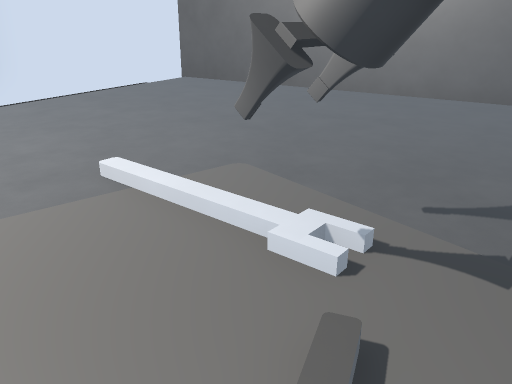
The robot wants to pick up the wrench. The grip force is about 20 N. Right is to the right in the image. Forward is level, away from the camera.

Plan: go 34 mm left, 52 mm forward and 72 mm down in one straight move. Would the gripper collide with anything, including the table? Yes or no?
No
